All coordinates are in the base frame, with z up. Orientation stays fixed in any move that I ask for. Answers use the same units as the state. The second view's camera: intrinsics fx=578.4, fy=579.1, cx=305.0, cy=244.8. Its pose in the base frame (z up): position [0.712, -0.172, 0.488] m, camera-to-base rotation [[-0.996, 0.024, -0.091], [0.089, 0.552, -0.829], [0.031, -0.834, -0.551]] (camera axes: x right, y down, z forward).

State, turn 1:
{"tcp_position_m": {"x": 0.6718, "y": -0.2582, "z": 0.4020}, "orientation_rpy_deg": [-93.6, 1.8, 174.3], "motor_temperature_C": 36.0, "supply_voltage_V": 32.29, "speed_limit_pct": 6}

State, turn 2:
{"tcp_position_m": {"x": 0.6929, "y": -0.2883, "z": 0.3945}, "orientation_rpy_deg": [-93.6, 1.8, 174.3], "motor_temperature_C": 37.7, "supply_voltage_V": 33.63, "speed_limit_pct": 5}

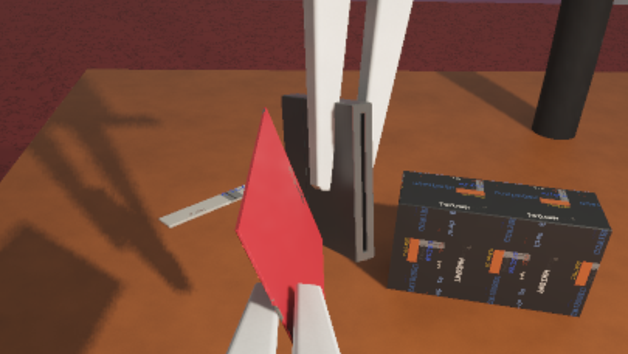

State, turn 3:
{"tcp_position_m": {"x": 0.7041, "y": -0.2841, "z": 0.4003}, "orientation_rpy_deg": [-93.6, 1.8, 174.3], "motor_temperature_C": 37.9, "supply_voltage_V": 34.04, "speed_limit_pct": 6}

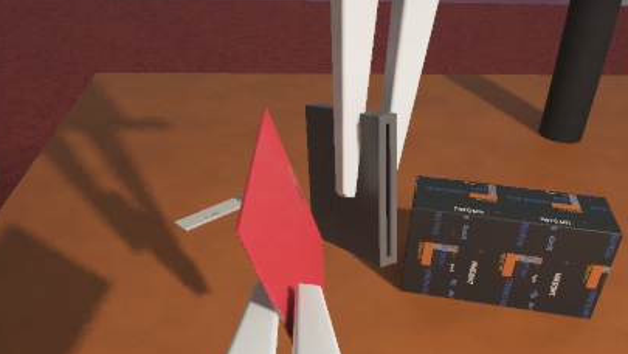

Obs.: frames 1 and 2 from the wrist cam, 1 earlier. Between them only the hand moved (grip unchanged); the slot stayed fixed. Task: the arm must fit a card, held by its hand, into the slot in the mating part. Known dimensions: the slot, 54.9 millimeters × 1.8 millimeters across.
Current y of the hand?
-0.2841

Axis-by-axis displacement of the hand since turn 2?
{"x": 0.0112, "y": 0.0042, "z": 0.0058}

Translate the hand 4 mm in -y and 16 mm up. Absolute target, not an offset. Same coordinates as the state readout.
{"x": 0.7041, "y": -0.2881, "z": 0.4163}
